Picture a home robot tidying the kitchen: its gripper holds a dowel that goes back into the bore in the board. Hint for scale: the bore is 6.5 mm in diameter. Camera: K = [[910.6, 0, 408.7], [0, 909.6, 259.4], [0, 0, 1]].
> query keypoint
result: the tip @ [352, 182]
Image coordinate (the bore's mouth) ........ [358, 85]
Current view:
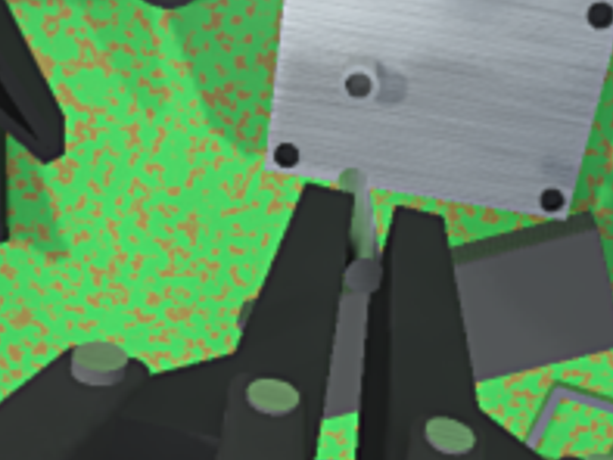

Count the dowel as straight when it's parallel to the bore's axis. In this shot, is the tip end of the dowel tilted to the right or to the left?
It's tilted to the left.
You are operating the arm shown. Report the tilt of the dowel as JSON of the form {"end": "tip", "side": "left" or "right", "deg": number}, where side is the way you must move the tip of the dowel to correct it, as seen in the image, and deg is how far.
{"end": "tip", "side": "right", "deg": 5.7}
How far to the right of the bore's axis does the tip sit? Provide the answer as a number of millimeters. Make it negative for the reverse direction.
2
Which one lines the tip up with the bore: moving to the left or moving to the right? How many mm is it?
left, 2 mm
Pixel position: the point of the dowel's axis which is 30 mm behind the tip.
[361, 249]
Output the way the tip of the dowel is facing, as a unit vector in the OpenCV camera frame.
[-0.10, -0.42, 0.90]
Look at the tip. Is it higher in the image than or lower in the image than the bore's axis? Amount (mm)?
lower, 1 mm
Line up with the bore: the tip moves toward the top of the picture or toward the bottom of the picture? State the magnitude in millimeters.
up, 1 mm
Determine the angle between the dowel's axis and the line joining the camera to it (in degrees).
19.8°
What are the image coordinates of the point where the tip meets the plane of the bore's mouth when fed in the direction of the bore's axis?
[367, 88]
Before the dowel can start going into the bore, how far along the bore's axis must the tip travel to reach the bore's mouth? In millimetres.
Can't tell exactly from nearly end-on: roughly 60 to 84 mm. A side view would settle it.
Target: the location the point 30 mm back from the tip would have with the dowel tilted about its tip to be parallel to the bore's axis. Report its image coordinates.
[341, 251]
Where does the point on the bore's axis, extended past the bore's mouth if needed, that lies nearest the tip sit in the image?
[340, 178]
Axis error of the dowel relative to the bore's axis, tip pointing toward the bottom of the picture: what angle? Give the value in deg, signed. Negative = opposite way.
0.8
